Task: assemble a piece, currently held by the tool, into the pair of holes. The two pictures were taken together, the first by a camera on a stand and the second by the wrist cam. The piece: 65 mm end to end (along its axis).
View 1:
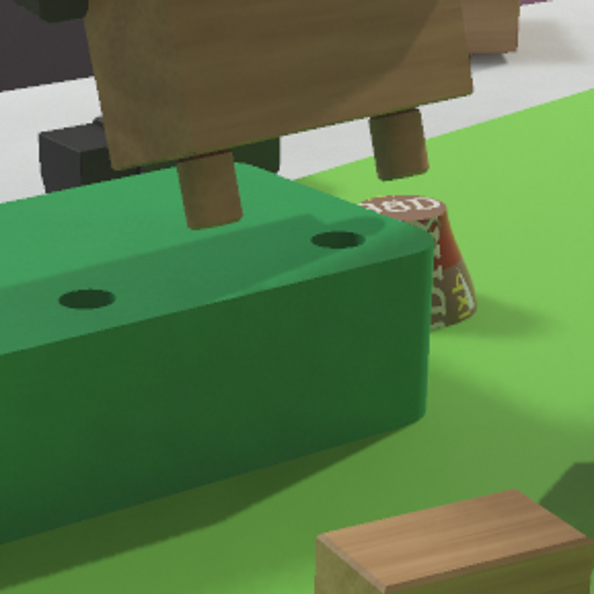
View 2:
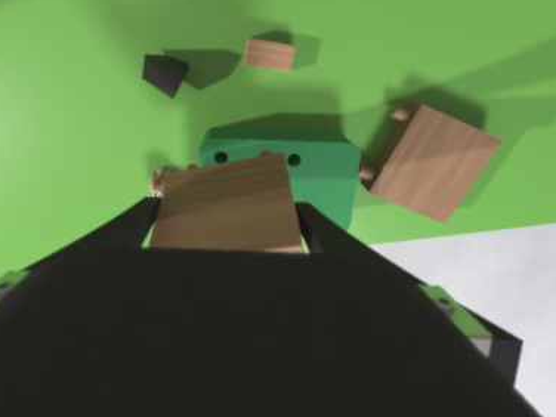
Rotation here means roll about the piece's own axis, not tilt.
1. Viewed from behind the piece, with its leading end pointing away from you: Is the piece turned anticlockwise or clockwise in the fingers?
Anticlockwise
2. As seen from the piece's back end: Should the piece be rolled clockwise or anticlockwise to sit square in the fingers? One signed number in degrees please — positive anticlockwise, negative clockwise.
-15.6
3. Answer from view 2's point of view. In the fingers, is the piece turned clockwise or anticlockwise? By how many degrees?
Anticlockwise, 15.6°
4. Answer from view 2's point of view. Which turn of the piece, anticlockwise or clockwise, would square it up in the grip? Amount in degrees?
Clockwise, 15.6°
